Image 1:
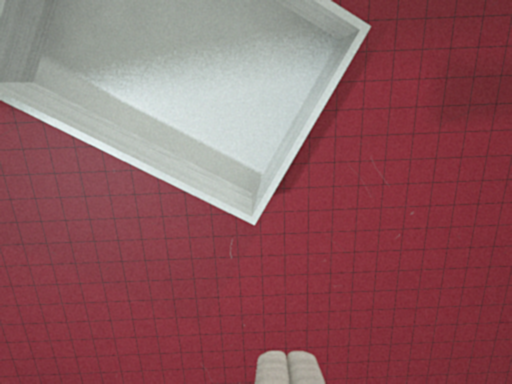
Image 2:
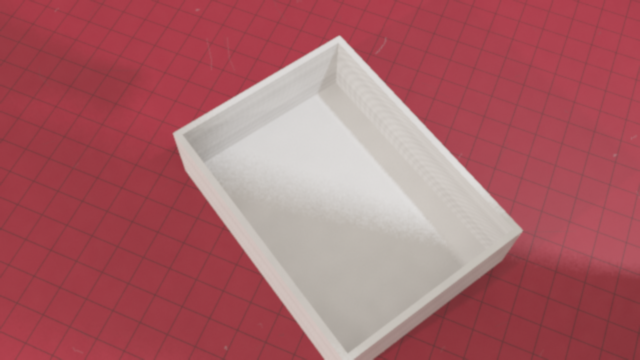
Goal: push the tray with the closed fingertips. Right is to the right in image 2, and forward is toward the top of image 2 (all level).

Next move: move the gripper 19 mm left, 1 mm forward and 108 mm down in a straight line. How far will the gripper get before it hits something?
All the way
